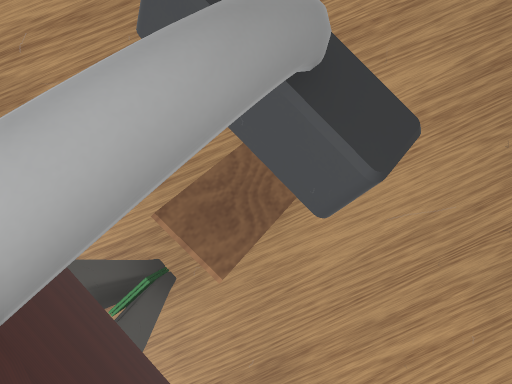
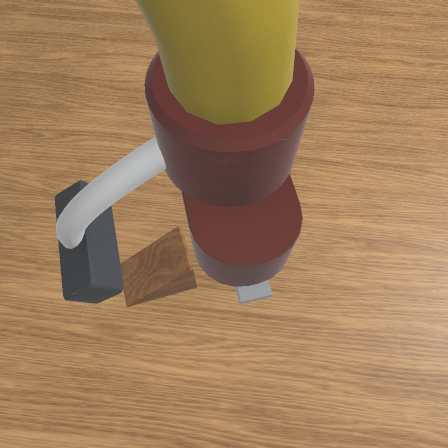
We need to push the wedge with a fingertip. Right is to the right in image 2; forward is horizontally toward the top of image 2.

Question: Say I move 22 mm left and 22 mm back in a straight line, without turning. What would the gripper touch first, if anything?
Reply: The wedge
